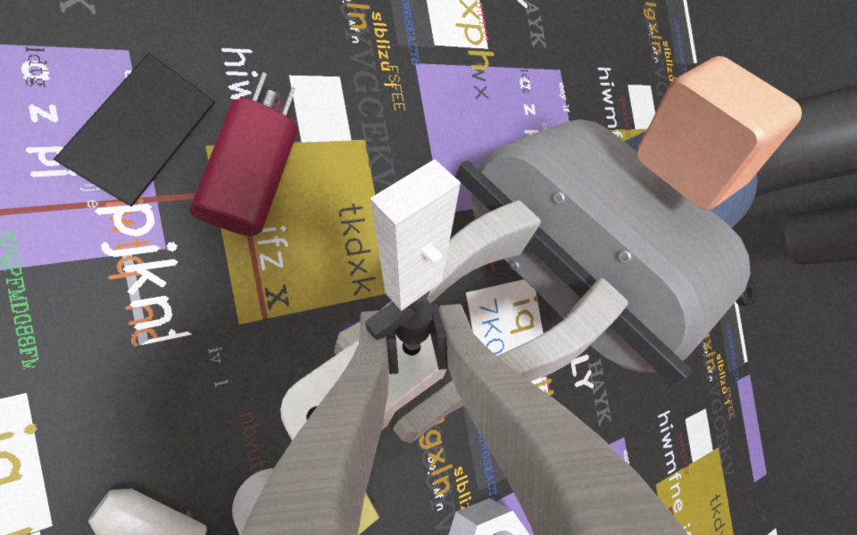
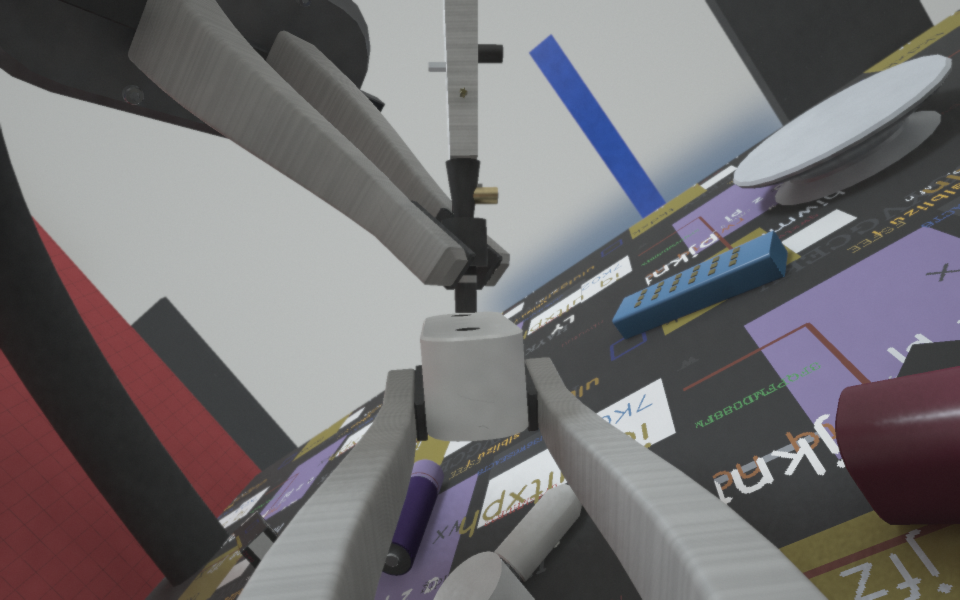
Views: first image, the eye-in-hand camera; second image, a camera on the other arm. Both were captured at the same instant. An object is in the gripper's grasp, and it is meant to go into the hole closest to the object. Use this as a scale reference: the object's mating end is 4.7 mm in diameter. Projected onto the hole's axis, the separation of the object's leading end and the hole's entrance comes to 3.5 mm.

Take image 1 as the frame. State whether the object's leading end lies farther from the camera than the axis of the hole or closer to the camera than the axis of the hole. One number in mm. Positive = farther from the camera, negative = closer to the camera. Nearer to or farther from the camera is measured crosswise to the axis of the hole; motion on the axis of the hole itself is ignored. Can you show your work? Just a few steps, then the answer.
Image 1: tip at (412, 342), hole at (411, 346)
Image 2: tip at (466, 312), hole at (467, 329)
Let g be the gap along the axis, d the offset away from image 1's camera, and s the offset to the right in image 1
s ≈ 0.0 mm
In image 1 it looks 1.2 mm out along the axis: 0.38 g + 0.92 d = 1.2
In image 2 it looks 3.5 mm out along the axis: 0.99 g - 0.09 d - 0.08 s = 3.5
Solving: g = 3.5 mm, d = -0.2 mm
Final answer: -0.2
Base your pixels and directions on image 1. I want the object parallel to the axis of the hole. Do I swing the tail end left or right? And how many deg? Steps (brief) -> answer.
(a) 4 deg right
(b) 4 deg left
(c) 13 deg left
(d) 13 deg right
Tip at (412, 342)
50 mm back along its center line: (414, 242)
If it were straight, that would be at (435, 243)
The difference has a component of 20.2 px left
At about 5.15 px/mm, that's 20.2 / 5.15 = 3.9 mm
Its tail end leans asin(3.9 / 50) = 4° that way, so its tip points right
Final answer: a
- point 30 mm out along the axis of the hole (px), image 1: (422, 298)
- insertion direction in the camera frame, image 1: [-0.12, 0.51, 0.85]
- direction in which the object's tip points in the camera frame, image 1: [-0.04, 0.52, 0.86]
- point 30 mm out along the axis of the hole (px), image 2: (457, 186)
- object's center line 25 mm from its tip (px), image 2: (463, 194)
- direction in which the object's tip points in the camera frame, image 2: [0.02, 1.00, 0.01]
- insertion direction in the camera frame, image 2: [0.07, 1.00, 0.07]
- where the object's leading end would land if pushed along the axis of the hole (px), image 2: (467, 329)
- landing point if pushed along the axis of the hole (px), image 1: (411, 347)
